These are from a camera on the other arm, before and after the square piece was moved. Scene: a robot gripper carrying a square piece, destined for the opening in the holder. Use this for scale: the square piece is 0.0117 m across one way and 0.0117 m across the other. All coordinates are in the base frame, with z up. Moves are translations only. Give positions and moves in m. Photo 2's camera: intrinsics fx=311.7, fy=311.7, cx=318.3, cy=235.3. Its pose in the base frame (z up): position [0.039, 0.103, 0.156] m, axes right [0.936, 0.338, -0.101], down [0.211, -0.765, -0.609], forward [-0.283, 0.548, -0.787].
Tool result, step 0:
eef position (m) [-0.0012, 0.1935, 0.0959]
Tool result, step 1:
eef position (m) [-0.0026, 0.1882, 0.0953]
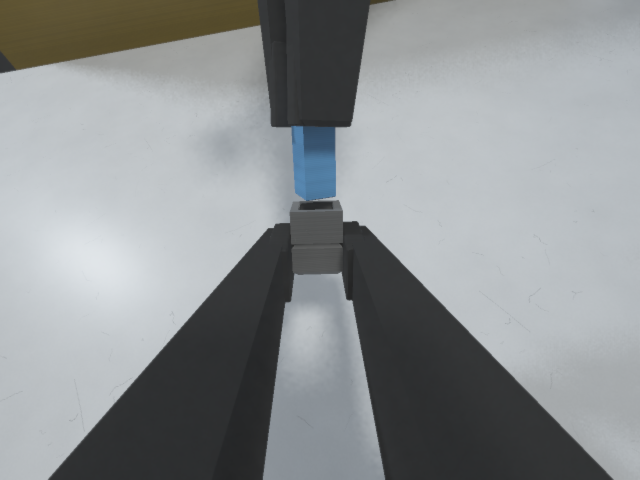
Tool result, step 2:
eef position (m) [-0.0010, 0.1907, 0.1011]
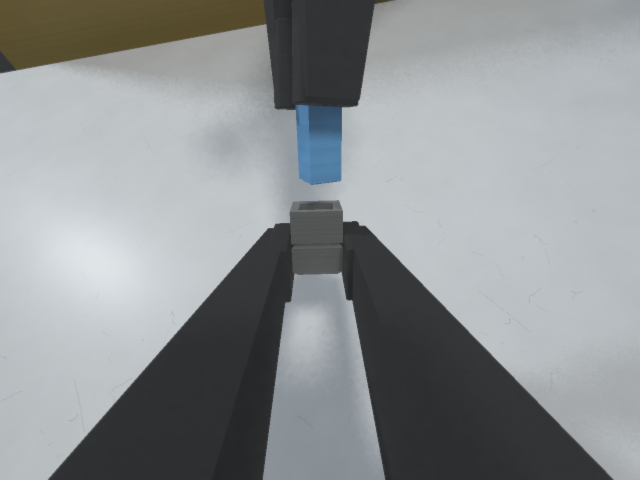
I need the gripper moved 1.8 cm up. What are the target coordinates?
[-0.0010, 0.1907, 0.1191]

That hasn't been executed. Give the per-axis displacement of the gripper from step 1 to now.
[0.0016, 0.0025, 0.0058]
